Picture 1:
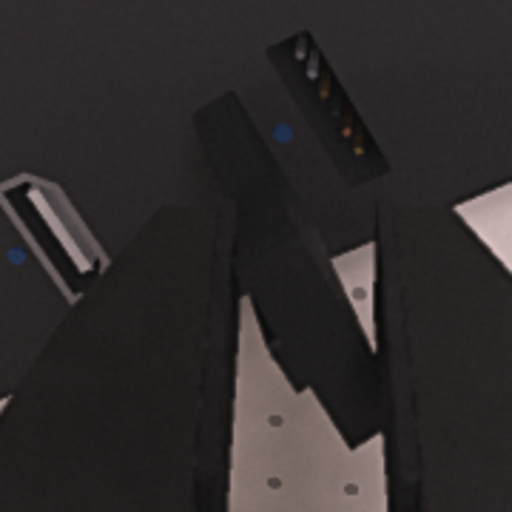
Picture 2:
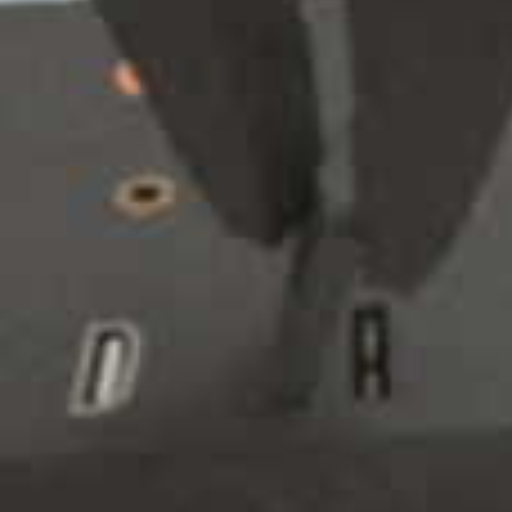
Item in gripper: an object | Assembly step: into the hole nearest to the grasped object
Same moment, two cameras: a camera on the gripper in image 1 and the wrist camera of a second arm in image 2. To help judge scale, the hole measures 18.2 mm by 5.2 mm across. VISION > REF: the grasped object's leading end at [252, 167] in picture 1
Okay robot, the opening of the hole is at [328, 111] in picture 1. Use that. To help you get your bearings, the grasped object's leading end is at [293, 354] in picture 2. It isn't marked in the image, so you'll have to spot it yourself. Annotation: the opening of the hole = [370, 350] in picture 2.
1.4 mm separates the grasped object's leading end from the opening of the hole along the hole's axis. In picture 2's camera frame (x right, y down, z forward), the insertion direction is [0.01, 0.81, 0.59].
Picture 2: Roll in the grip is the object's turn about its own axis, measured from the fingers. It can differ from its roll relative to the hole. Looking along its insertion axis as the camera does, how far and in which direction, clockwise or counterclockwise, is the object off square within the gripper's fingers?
It's 28° counterclockwise off square in the fingers.
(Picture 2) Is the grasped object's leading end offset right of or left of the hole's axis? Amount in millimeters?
left, 9.9 mm
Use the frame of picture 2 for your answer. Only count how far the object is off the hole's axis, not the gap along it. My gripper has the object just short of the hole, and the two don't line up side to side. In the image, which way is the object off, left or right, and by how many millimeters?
Left, 9.9 mm
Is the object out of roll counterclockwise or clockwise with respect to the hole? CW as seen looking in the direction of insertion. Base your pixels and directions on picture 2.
clockwise
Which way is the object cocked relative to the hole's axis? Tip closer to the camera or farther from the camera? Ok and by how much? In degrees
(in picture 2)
farther, 6°
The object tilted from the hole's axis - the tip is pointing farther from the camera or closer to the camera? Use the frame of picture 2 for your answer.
farther
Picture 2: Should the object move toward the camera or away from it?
away
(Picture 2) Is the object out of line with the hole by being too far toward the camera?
Yes
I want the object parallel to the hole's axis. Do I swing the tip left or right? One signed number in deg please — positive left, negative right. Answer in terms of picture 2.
-17
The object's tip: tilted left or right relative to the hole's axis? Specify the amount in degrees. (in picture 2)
left, 17°
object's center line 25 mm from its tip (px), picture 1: [310, 309]
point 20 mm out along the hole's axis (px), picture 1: [317, 228]
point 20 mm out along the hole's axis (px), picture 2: [361, 228]
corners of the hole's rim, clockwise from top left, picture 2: [350, 305], [388, 303], [392, 398], [350, 401]
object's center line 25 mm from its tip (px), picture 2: [339, 213]
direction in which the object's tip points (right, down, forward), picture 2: [-0.30, 0.74, 0.61]
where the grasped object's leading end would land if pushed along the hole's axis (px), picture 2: [294, 362]
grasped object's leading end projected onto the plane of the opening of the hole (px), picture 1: [254, 160]
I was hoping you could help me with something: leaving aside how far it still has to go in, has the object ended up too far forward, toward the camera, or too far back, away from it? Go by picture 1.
back
